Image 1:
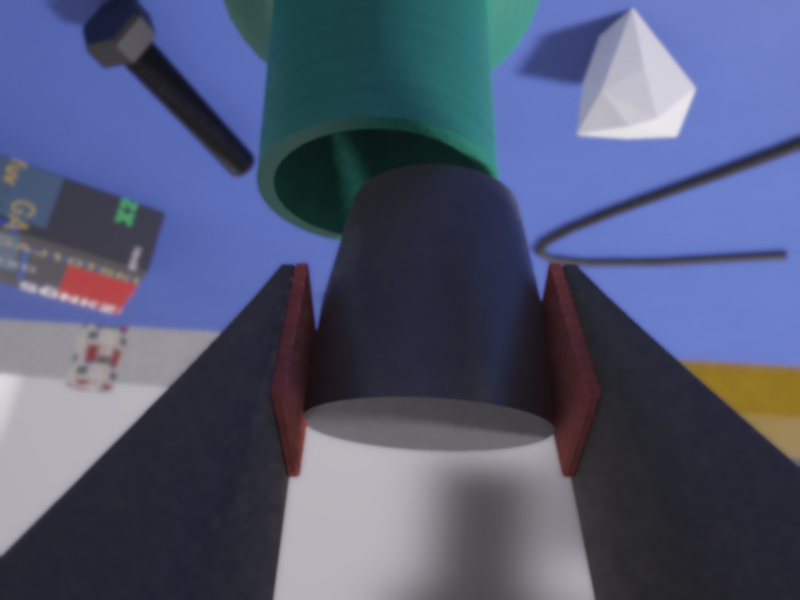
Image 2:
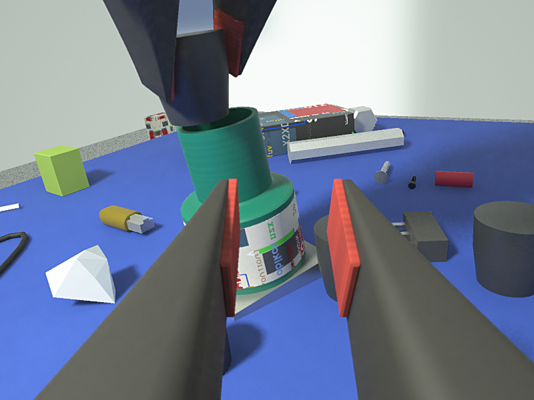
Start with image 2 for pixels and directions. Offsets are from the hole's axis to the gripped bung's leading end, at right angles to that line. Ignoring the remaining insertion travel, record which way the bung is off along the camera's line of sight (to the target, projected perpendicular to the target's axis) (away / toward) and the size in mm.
Toward, 5.2 mm
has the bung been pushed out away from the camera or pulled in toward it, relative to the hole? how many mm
pulled in toward the camera, 5.2 mm
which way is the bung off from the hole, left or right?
left
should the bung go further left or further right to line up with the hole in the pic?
further right
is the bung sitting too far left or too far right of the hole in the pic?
too far left
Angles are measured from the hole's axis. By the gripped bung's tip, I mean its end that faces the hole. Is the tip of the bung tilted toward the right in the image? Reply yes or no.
no
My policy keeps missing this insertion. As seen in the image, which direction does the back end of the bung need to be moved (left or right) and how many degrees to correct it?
Left, 4 degrees
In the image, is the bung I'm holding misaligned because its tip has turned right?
No
